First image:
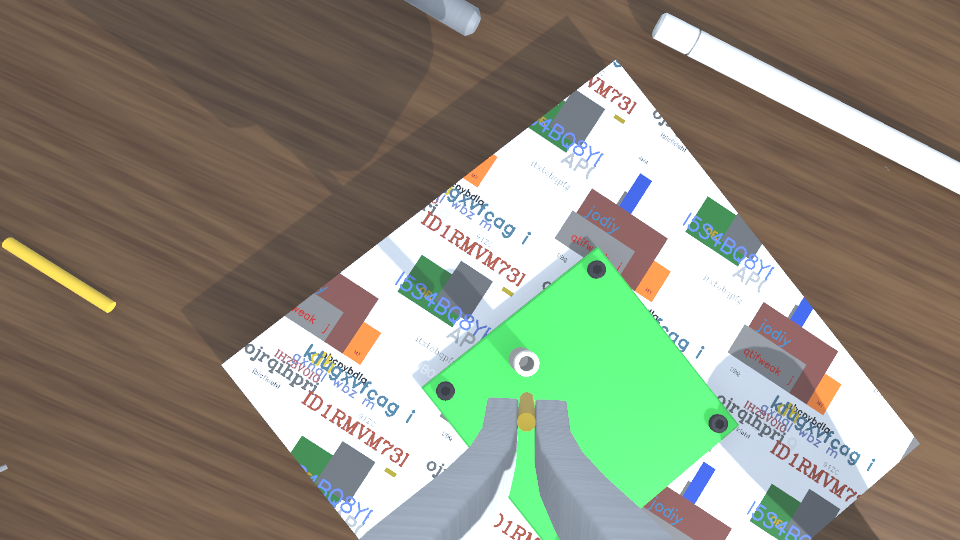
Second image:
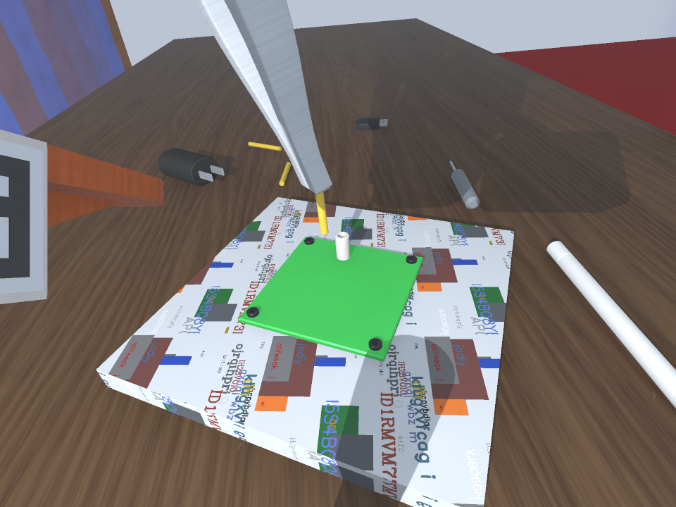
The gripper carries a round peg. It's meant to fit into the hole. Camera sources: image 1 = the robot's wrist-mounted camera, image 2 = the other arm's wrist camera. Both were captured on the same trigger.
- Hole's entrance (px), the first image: [526, 363]
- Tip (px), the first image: [526, 399]
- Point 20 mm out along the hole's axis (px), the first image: [536, 370]
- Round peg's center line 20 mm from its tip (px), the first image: [526, 409]
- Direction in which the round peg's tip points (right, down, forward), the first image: [0.08, 0.07, 0.99]
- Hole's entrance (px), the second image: [341, 235]
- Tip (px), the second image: [324, 232]
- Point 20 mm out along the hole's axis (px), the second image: [339, 203]
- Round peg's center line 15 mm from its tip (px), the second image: [321, 206]
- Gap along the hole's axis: 4.9 mm
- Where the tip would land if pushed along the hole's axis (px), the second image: [325, 240]
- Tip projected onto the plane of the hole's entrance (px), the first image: [524, 396]

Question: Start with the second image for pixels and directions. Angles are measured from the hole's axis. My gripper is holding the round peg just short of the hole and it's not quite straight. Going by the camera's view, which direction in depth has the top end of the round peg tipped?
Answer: Away from the camera

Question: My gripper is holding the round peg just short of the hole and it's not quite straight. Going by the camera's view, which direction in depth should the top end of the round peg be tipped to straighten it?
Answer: Toward the camera

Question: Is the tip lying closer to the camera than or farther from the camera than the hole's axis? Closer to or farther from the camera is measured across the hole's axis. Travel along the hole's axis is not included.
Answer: Closer

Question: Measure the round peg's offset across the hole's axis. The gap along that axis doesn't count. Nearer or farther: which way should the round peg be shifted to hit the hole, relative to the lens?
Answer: Farther

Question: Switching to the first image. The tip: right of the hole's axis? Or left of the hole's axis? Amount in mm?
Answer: 0.6 mm left
